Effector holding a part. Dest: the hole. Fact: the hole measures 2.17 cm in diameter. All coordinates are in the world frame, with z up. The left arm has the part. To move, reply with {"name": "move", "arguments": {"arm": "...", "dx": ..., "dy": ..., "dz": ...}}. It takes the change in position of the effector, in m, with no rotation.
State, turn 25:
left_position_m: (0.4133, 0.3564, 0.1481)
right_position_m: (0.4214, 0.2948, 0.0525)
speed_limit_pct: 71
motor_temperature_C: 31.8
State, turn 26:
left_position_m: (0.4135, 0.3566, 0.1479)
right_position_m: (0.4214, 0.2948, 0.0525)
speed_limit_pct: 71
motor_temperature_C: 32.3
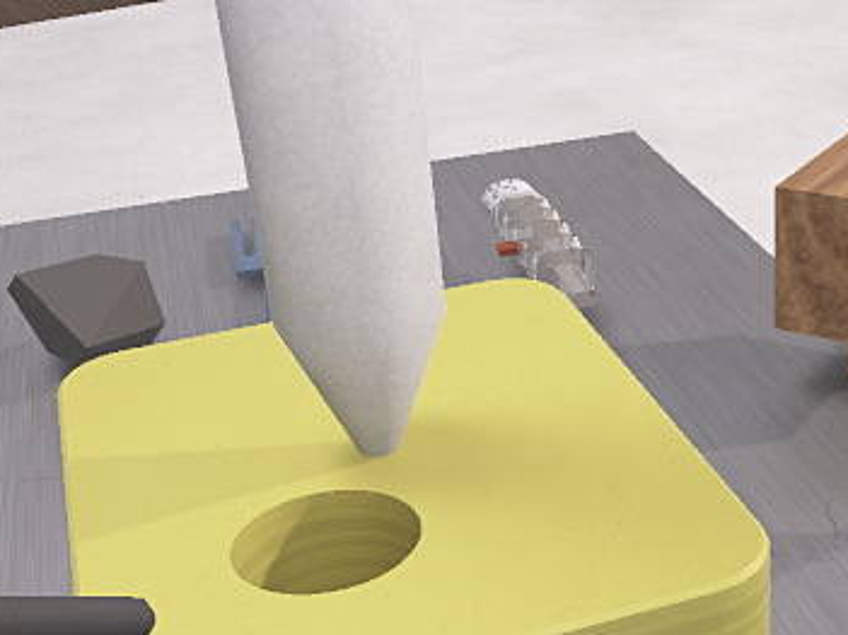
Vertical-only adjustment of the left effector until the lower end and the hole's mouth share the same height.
{"name": "move", "arguments": {"arm": "left", "dx": 0.0000, "dy": 0.0000, "dz": -0.0002}}
